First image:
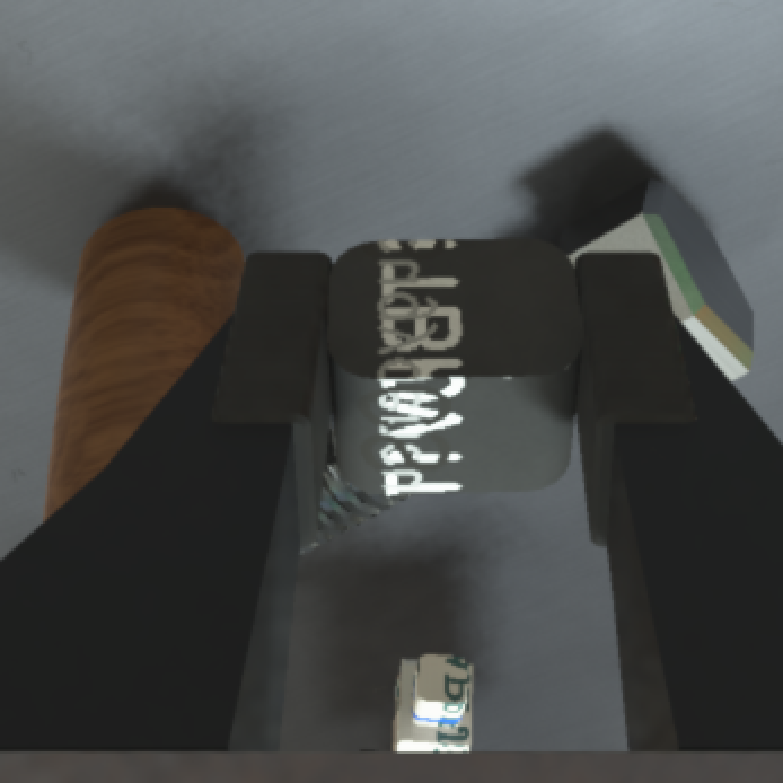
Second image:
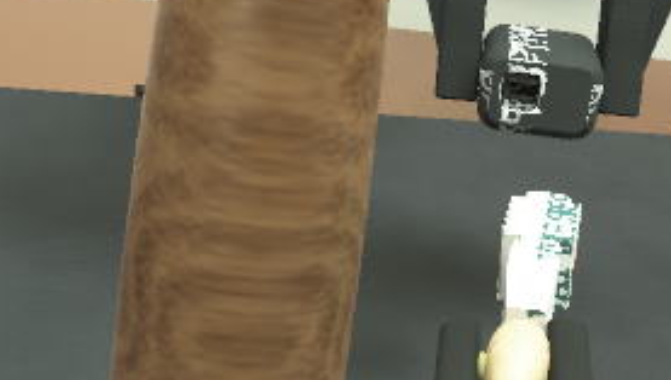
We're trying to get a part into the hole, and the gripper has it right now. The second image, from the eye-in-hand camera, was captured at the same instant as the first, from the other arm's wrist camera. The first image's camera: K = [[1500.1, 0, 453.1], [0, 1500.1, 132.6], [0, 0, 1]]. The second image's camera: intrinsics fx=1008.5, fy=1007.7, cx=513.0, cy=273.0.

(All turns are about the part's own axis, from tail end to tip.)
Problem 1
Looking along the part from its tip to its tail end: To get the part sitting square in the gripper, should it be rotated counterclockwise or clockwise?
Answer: Clockwise

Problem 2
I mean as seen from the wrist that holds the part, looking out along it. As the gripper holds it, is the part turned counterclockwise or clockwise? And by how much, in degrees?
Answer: 4.8° clockwise
